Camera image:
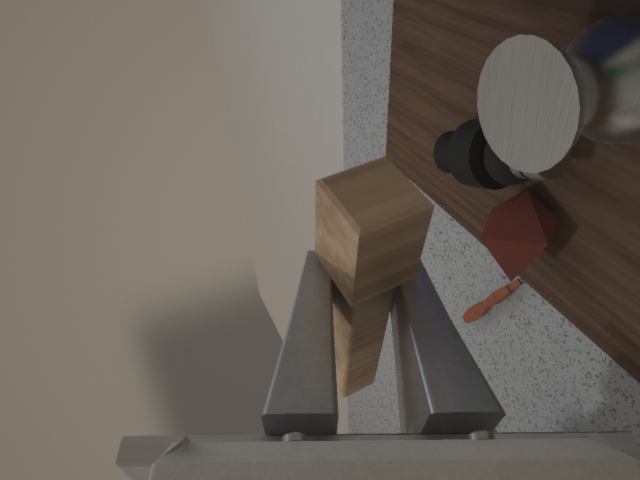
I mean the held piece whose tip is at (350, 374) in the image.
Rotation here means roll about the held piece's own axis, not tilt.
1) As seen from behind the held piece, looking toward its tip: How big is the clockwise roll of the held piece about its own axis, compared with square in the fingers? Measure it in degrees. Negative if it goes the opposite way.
-27
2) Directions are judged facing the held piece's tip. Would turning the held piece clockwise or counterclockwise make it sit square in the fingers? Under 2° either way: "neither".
counterclockwise
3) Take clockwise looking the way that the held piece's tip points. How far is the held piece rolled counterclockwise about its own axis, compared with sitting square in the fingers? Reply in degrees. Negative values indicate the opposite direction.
27
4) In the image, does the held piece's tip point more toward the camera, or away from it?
away
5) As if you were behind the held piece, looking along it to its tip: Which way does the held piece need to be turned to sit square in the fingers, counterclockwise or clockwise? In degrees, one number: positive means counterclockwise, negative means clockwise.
-27
